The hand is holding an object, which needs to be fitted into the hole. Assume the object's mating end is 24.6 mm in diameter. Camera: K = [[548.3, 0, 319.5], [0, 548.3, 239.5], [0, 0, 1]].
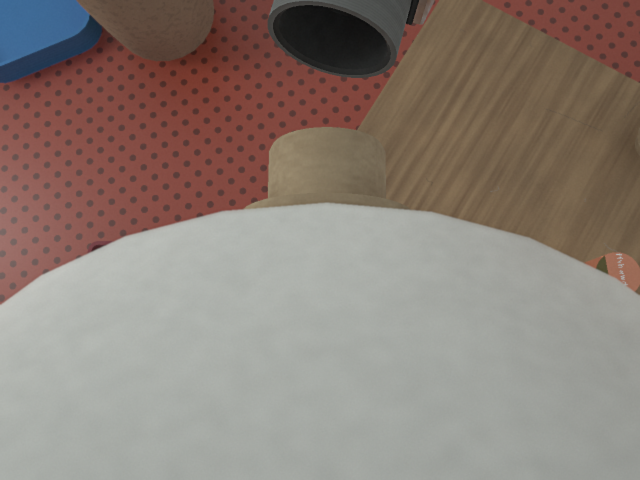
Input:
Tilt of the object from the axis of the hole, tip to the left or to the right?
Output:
left
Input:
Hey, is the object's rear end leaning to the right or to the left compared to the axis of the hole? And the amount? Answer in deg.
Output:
right, 14 degrees
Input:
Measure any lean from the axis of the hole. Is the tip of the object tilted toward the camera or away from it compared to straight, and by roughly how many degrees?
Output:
Away from the camera, 4°
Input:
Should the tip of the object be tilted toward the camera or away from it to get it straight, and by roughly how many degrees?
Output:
Toward the camera, 4°
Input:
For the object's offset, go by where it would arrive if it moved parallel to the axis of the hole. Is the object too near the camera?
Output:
Yes
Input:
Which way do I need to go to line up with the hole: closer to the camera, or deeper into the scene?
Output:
Deeper into the scene.
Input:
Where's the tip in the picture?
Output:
(327, 149)
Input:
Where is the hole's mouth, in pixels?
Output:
(331, 43)
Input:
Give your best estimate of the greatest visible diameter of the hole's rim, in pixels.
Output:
113 px
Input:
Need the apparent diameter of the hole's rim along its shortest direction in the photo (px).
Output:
57 px
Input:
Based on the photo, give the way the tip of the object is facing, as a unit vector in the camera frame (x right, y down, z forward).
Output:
[0.01, -0.98, 0.21]
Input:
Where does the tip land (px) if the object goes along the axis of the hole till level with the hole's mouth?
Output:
(355, 46)
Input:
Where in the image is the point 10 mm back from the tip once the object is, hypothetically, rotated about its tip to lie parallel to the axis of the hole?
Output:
(314, 193)
